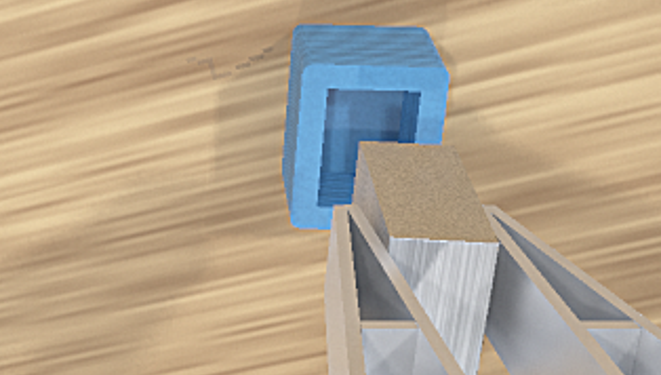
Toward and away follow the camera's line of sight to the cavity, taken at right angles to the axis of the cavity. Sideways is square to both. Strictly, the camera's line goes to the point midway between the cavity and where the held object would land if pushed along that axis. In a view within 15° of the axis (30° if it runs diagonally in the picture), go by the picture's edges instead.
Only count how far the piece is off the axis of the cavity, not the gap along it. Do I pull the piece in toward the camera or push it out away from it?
Push it out away from the camera, 3 mm.
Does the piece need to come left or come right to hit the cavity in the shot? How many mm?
Left, 2 mm
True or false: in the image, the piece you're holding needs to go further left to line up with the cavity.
True
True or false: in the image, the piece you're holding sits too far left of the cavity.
False
